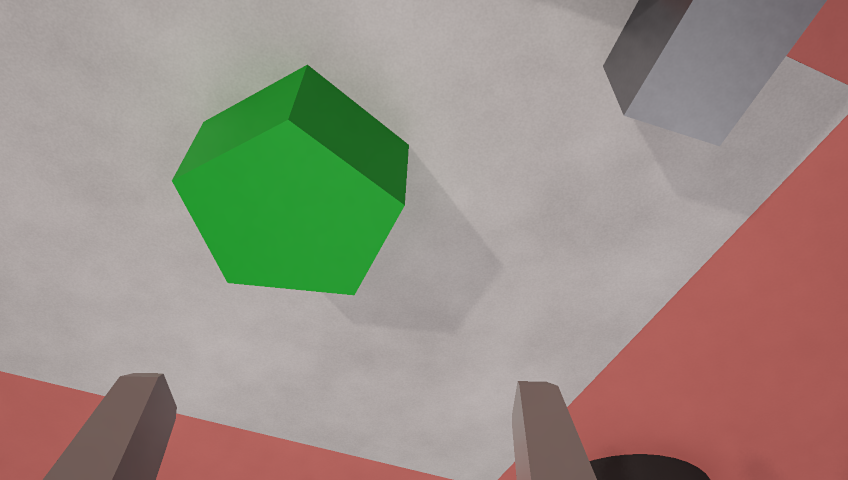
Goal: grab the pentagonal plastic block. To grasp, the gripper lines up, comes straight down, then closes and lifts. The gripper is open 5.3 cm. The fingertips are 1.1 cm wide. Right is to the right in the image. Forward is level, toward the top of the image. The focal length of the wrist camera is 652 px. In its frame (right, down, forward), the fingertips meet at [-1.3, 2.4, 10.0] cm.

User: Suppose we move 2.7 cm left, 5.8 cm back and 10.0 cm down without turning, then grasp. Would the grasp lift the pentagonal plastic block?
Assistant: Yes.
